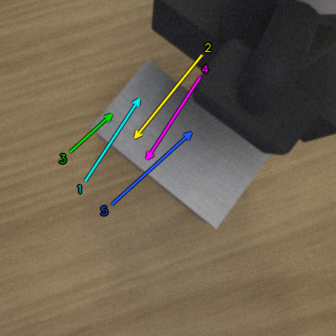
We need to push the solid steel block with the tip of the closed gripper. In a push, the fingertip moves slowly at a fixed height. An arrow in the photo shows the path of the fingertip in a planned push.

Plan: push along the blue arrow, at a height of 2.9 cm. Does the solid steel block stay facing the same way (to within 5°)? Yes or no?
Yes
